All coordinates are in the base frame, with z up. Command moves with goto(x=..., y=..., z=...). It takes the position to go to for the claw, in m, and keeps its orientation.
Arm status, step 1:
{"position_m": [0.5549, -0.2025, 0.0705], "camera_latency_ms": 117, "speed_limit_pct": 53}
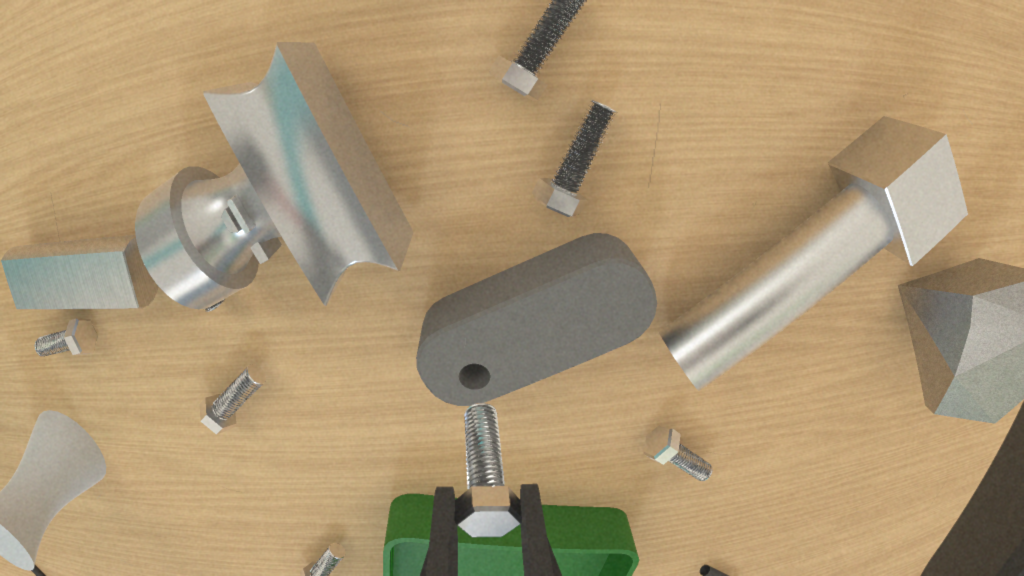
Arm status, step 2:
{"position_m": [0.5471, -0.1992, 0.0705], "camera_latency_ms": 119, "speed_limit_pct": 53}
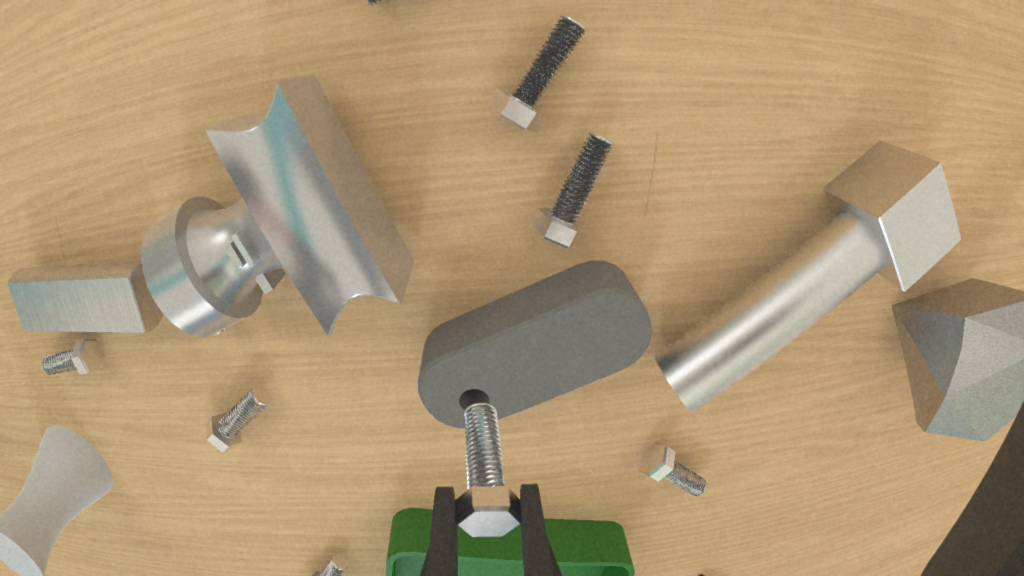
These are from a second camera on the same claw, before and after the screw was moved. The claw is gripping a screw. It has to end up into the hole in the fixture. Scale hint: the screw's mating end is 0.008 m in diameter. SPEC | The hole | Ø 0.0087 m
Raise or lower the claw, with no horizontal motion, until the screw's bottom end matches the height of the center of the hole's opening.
goto(x=0.5471, y=-0.1992, z=0.0489)

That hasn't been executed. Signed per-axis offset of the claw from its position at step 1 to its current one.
[-0.0078, 0.0033, 0.0000]
